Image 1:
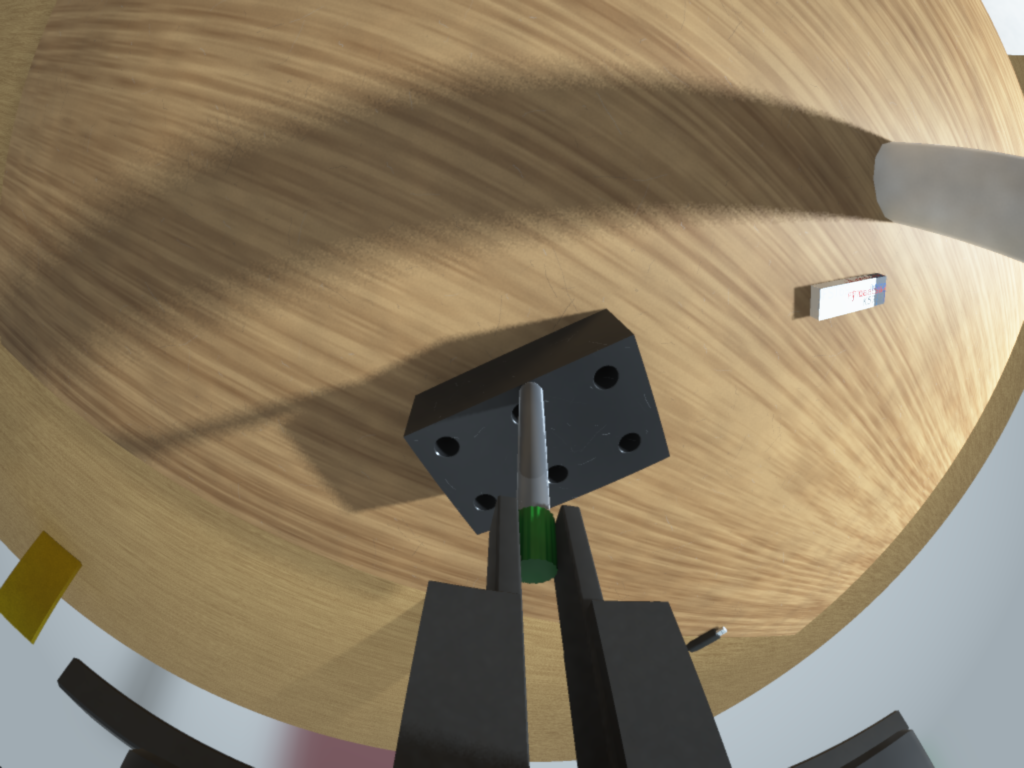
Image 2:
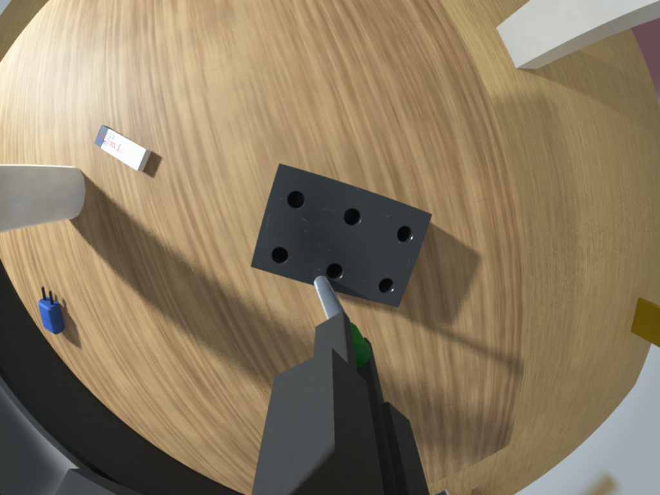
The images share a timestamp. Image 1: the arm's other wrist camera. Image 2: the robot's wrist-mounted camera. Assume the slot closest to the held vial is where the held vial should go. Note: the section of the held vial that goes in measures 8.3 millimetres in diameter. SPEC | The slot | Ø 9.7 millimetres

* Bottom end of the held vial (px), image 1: (530, 391)
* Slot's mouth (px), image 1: (524, 414)
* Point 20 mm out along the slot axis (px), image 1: (530, 445)
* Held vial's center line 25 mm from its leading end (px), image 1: (531, 433)
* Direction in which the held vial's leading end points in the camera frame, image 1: [0.03, -0.50, 0.87]
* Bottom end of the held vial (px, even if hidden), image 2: (321, 281)
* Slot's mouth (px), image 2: (334, 271)
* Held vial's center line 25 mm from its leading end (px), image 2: (328, 298)
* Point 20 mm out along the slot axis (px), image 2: (337, 282)
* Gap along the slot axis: 0.6 mm
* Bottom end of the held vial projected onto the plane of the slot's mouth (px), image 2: (321, 281)
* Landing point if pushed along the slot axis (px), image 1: (530, 390)
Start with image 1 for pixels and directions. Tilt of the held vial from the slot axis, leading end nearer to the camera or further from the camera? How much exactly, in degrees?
Nearer, 3°
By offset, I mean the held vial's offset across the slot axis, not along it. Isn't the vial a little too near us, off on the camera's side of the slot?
Yes
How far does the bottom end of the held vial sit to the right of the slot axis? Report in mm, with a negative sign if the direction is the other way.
4.0
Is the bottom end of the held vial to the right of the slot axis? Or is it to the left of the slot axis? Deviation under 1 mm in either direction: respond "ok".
Right
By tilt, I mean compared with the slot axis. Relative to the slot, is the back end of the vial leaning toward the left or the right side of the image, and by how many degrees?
Toward the left side, 7 degrees
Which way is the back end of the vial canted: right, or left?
It's canted left.
